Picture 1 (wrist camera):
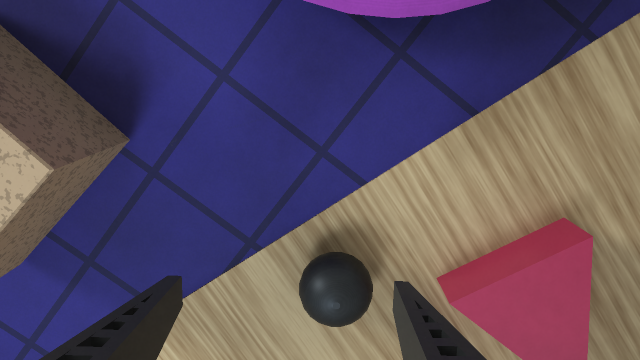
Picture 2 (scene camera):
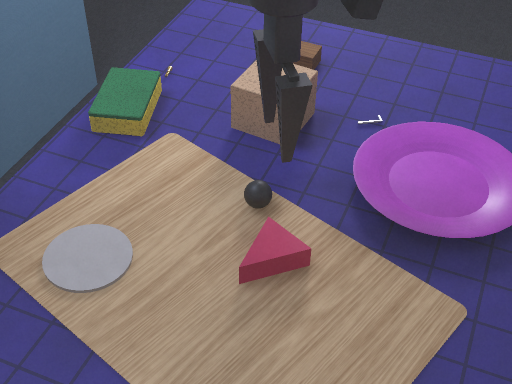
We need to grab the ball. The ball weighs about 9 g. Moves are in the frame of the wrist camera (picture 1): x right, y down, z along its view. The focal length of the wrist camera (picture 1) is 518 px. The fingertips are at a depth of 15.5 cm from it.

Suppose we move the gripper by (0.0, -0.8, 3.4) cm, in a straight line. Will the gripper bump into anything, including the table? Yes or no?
No

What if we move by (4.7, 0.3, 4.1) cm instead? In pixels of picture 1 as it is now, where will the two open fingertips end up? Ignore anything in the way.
(335, 276) and (502, 280)

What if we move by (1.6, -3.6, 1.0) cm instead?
(241, 171) and (439, 175)

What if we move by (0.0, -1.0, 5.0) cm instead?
(215, 238) and (374, 241)

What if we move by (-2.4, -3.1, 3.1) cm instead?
(138, 186) and (315, 190)

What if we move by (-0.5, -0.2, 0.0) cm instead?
(166, 282) and (377, 287)

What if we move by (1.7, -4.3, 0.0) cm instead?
(240, 148) and (451, 153)
